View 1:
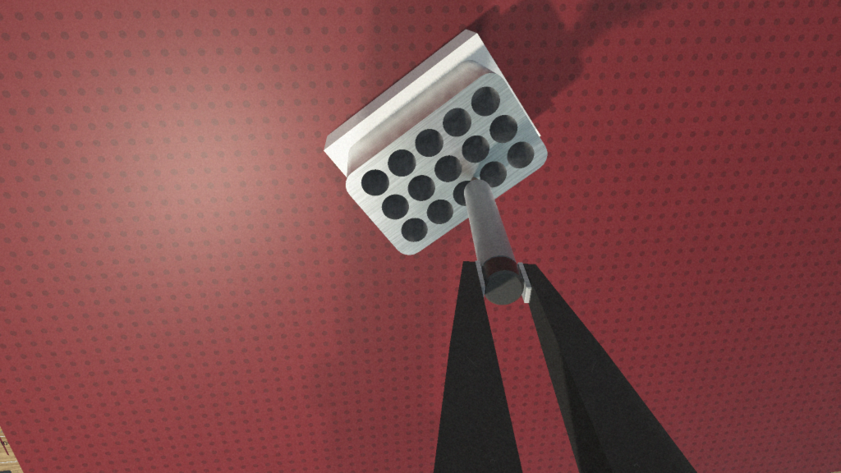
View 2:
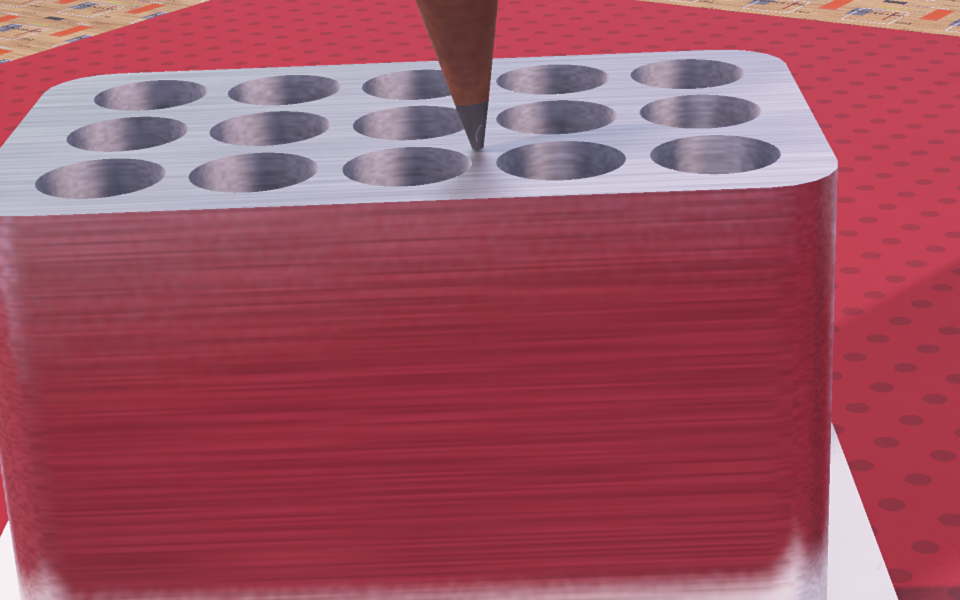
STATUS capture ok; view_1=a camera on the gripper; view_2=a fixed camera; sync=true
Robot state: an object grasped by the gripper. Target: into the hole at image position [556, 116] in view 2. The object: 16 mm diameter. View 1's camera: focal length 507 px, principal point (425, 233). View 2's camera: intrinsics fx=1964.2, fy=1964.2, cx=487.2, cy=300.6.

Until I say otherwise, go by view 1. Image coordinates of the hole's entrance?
(475, 149)

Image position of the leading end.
(473, 177)

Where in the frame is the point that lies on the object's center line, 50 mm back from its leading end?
(481, 207)

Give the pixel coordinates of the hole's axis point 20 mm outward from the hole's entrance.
(482, 158)

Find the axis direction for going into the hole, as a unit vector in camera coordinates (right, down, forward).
[-0.11, -0.43, 0.90]

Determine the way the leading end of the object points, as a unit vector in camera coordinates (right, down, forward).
[0.00, -0.42, 0.91]

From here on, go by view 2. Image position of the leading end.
(477, 148)

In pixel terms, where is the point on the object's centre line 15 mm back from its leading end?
(463, 40)

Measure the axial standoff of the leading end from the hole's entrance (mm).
0.2 mm

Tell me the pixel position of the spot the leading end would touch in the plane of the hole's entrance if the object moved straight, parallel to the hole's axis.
(477, 149)

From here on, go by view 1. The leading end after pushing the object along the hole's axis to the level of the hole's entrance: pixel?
(473, 177)

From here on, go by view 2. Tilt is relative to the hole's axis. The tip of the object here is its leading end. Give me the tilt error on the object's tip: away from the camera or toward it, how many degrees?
Toward the camera, 4°

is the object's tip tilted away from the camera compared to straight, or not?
no

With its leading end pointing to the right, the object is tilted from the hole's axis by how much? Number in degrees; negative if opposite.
5

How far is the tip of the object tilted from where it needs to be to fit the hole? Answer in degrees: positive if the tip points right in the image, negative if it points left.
+5°

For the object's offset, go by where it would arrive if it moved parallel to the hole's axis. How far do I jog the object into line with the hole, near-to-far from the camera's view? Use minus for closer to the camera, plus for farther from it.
+14.6 mm

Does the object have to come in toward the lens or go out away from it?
out
